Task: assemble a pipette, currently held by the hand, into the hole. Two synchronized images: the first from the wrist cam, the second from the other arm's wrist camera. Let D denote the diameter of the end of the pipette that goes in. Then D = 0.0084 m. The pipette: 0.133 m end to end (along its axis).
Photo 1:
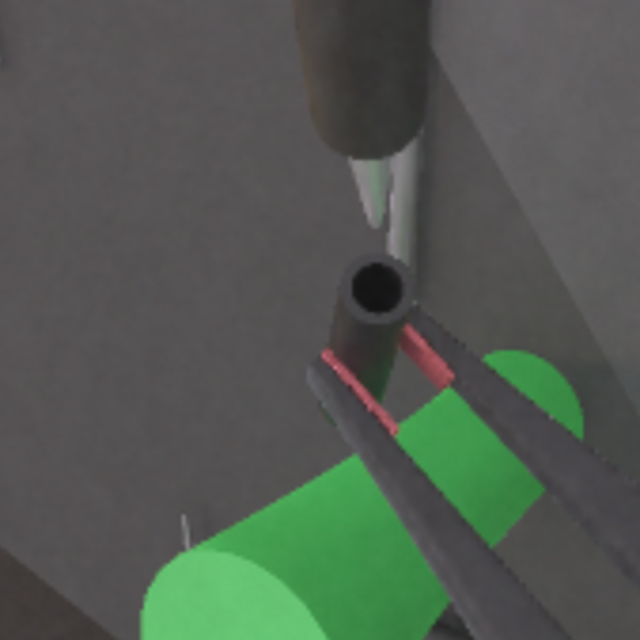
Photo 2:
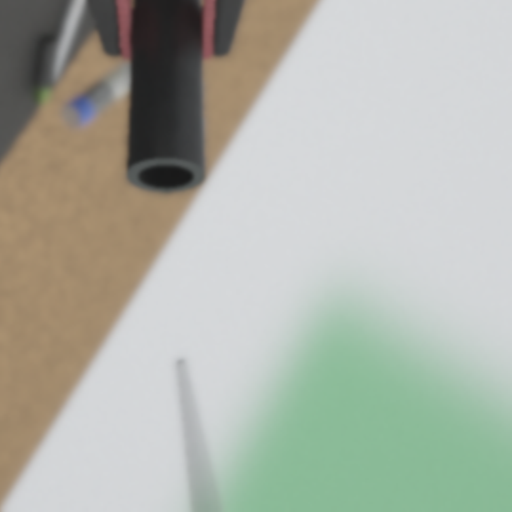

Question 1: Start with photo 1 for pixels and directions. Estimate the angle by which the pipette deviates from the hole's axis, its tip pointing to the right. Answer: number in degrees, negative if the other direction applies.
4
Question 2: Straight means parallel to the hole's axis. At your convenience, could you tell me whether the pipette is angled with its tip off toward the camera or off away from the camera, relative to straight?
Away
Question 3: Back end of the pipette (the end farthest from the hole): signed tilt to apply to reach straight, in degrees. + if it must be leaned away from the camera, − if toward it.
9°
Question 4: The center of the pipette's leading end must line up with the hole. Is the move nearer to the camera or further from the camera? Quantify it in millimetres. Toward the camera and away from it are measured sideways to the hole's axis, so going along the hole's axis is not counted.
Further, 0.8 mm
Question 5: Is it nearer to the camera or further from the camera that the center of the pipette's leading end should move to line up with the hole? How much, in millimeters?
Further, 0.8 mm
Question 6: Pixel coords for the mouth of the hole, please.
(377, 288)
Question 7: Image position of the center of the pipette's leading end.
(375, 223)
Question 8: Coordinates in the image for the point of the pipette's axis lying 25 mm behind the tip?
(372, 174)
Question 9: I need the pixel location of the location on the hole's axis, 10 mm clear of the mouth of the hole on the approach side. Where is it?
(383, 265)
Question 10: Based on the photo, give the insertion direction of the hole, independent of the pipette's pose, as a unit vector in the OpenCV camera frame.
[-0.09, 0.55, 0.83]
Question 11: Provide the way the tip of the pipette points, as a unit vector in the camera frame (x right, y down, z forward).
[0.02, 0.43, 0.90]
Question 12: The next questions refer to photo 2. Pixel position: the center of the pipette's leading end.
(180, 360)
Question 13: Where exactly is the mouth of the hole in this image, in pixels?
(165, 176)
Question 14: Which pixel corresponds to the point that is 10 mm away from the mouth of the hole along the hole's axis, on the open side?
(165, 238)
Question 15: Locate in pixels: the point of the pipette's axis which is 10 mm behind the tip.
(194, 438)
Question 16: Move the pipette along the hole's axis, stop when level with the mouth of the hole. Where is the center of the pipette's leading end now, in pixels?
(179, 182)
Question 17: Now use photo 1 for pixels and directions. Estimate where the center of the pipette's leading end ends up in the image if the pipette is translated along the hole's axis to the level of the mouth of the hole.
(360, 288)
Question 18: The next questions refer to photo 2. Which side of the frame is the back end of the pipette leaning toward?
Right
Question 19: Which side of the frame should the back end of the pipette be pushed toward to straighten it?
Left
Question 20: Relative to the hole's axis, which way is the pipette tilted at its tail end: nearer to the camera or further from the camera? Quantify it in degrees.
Nearer, 2°
